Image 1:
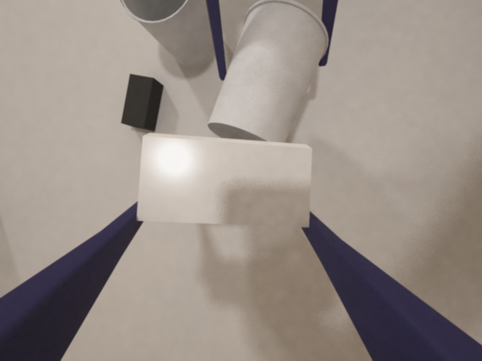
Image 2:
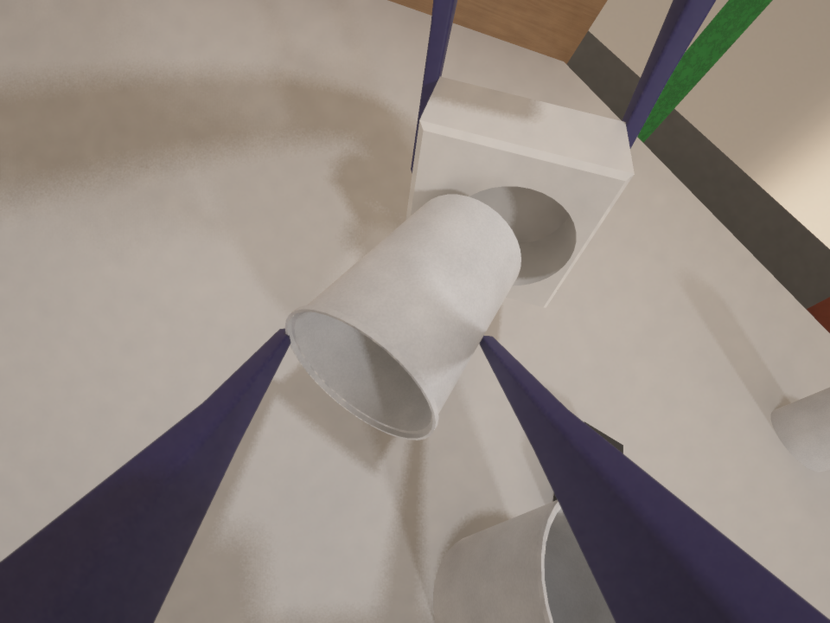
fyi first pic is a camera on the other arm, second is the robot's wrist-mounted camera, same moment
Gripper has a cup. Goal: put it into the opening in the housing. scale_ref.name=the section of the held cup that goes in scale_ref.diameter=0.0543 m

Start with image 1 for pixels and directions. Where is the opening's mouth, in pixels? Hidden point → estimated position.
[216, 151]
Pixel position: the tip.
[243, 140]
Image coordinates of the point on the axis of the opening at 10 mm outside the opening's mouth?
[217, 137]
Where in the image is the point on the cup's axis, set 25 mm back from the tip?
[256, 108]
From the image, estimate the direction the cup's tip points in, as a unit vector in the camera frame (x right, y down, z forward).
[-0.37, 0.93, -0.06]
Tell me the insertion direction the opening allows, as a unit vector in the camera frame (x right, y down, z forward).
[-0.05, 1.00, -0.05]
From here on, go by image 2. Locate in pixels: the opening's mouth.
[507, 242]
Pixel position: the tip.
[464, 249]
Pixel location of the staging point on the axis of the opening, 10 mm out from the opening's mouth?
[505, 256]
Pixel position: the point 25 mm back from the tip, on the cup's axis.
[437, 281]
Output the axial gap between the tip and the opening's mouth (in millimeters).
10 mm
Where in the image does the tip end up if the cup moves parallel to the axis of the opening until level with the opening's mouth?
[467, 235]
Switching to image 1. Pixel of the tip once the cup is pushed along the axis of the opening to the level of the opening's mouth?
[242, 154]
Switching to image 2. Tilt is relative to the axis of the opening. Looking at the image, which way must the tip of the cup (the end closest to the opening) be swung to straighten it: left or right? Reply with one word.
left
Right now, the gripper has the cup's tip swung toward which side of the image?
Right
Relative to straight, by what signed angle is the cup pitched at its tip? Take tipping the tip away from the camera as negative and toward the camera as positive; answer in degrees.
-4°
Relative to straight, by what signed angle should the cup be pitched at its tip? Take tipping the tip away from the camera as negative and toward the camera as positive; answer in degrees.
+4°
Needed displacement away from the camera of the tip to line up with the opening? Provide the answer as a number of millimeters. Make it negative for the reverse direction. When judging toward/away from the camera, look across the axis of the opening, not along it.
0
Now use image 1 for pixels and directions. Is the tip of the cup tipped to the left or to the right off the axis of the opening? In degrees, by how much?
Left, 18 deg
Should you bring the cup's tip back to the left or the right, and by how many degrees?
The right, 18°
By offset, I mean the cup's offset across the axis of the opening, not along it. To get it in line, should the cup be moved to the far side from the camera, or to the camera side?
To the camera side, 3 mm.
